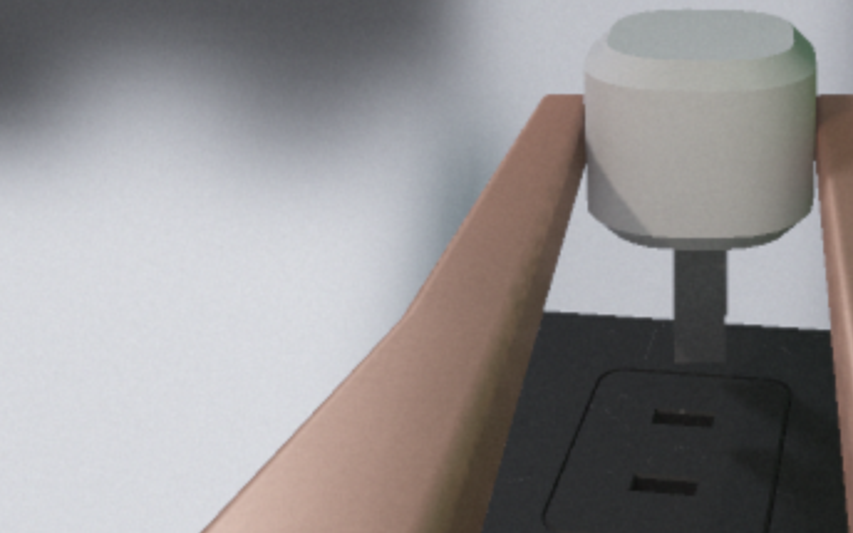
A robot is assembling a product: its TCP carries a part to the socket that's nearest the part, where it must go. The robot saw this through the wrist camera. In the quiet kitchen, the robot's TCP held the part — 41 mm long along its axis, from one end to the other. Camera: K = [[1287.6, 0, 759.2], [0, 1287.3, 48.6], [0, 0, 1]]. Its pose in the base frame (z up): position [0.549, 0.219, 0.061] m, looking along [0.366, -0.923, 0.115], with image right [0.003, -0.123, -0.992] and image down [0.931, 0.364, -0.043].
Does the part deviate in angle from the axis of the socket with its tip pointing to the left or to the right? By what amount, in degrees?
Left, 1.0 degrees

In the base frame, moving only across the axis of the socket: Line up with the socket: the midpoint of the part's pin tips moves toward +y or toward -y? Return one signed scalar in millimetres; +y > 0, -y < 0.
14.1

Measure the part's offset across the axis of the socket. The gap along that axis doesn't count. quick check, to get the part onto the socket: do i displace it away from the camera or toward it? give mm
toward the camera, 13.7 mm

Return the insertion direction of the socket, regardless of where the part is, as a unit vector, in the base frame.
[1.00, 0.02, 0.00]

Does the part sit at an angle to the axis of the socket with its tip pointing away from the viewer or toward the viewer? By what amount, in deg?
Toward, 4.8 degrees

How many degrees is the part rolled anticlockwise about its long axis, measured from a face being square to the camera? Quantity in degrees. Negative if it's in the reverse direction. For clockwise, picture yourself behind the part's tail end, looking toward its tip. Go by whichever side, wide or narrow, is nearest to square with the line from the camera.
-2.5

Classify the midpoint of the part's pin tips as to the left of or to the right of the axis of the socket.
Right

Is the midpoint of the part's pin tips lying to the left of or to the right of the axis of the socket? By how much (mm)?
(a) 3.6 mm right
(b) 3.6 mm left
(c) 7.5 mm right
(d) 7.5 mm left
a

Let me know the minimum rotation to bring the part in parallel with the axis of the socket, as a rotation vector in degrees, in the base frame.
[0, 0, -5]

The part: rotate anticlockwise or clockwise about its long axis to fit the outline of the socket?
Clockwise
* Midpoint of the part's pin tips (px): (701, 338)
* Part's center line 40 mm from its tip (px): (701, 39)
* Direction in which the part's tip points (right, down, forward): [-0.01, 0.96, 0.26]
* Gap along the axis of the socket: 6.7 mm
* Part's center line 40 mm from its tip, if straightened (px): (696, 47)
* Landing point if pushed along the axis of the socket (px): (702, 382)
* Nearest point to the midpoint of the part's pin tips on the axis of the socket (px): (674, 403)
